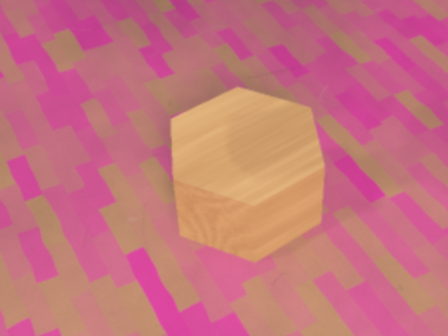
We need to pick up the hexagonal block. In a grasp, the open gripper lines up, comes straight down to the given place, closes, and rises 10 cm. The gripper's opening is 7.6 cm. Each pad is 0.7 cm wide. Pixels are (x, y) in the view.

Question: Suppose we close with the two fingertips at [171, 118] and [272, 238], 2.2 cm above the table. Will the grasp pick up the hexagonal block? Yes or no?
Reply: Yes
